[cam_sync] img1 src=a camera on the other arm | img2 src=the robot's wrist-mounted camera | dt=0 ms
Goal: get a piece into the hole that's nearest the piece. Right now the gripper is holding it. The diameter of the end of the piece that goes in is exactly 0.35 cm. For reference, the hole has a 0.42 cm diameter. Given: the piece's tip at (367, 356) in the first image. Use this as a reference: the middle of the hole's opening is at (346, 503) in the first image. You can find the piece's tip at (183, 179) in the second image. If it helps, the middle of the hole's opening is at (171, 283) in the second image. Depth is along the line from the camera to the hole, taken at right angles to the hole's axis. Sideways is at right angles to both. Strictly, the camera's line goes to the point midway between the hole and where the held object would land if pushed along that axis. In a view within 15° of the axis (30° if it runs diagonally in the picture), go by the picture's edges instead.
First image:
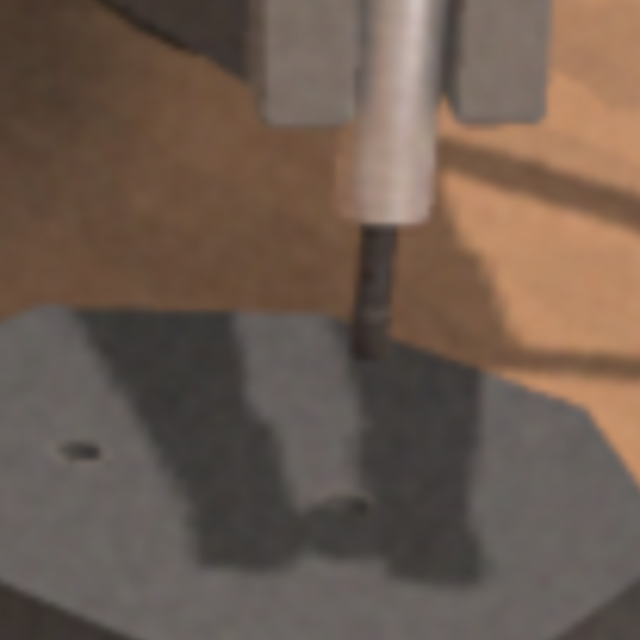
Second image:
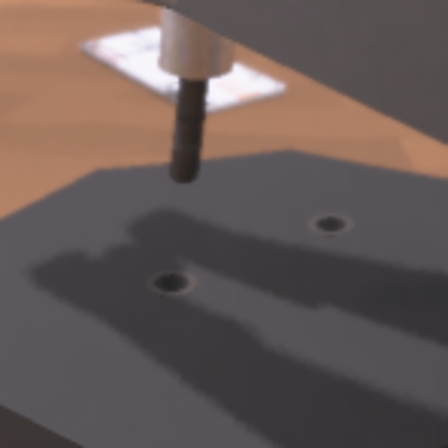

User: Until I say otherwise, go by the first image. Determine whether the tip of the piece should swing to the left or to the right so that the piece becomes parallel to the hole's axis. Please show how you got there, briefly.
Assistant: Tip at (367, 356)
30 mm back along its center line: (396, 35)
If it were straight, that would be at (416, 41)
The difference has a component of 19.9 px to the left
At about 11.48 px/mm, that's 19.9 / 11.48 = 1.7 mm
Its upper end leans asin(1.7 / 30) = 3° that way, so its tip points to the right
So: Left
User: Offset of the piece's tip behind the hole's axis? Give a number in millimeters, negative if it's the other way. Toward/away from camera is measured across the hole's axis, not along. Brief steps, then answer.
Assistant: The first image: tip at (367, 356), hole at (346, 503)
The second image: tip at (183, 179), hole at (171, 283)
Let g be the gap along the axis, d the offset away from the first image's camera, and s the offset to the right in the first image
s ≈ -0.2 mm
In the first image it looks 13.6 mm out along the axis: 0.91 g + 0.42 d = 13.6
In the second image it looks 12.3 mm out along the axis: 0.86 g - 0.39 d - 0.33 s = 12.3
Solving: g = 14.6 mm, d = 0.8 mm
So: 0.8
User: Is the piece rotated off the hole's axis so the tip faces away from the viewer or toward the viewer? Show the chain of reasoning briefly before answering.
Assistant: If it were straight, the piece would be seen about 68° from end-on
It's seen about 70° from end-on
Its upper end leans 70 - 68 = 2° away from the viewer, so its tip points toward the viewer
So: Toward
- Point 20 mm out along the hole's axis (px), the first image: (377, 305)
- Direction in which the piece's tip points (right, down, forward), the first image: [-0.06, 0.92, 0.40]
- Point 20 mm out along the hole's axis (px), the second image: (179, 135)
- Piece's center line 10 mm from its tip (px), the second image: (192, 100)
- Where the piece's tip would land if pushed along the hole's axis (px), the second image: (176, 285)
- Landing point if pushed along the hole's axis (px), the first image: (345, 500)
